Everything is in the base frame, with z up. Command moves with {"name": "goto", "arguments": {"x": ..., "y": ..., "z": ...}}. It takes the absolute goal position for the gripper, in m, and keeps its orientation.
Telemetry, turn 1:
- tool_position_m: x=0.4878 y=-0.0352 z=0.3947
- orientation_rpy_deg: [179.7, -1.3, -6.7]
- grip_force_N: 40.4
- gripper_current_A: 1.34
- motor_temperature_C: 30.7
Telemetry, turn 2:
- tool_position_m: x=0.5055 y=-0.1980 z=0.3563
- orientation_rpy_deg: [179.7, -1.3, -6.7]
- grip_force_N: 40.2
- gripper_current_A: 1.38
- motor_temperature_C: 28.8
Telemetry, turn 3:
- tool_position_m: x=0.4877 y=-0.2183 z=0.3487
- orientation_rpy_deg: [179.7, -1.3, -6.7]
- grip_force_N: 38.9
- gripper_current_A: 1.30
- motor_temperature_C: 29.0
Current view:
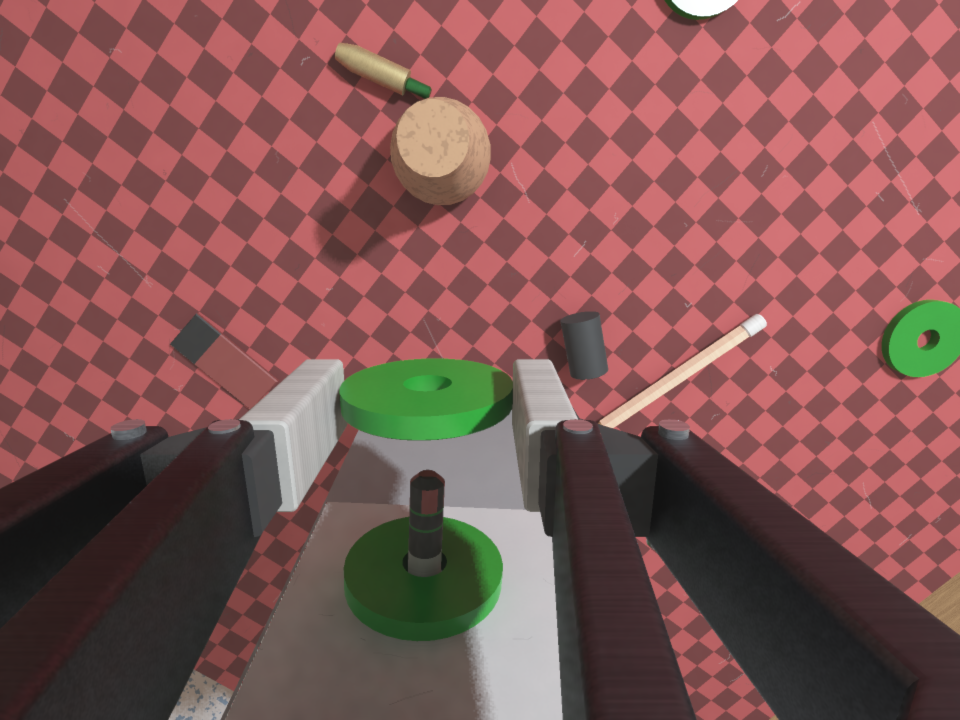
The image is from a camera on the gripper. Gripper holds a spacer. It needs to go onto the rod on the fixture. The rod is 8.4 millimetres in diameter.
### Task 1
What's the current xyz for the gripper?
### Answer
x=0.4877 y=-0.2183 z=0.3487

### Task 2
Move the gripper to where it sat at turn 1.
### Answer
{"name": "goto", "arguments": {"x": 0.4878, "y": -0.0352, "z": 0.3947}}
